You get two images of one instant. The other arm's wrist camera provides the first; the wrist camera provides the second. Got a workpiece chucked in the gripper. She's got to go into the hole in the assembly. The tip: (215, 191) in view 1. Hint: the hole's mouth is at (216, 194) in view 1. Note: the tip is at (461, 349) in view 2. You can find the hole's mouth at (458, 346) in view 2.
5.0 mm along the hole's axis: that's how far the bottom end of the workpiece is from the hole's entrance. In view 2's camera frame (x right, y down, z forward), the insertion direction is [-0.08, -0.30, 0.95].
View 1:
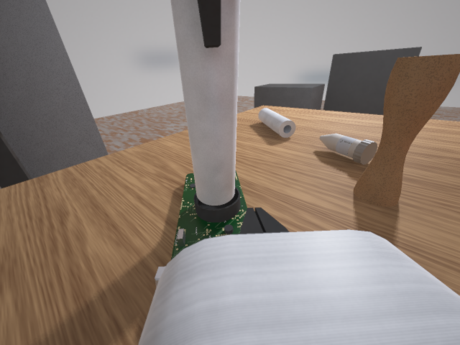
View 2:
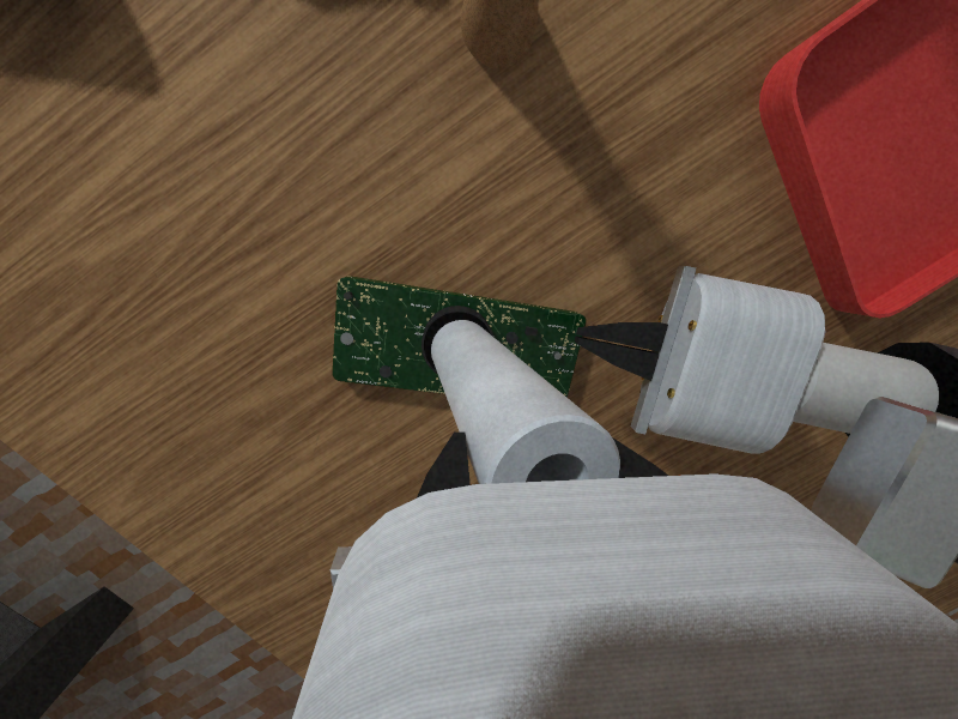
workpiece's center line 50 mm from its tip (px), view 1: (213, 143)
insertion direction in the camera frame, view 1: [0.06, 0.87, 0.49]
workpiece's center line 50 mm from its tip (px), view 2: (479, 375)
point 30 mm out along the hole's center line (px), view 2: (460, 361)
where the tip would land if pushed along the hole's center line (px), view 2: (461, 347)
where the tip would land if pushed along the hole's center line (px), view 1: (216, 195)
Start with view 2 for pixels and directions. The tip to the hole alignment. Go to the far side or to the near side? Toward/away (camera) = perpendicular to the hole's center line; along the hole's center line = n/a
near side
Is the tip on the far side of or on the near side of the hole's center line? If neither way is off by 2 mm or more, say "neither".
neither
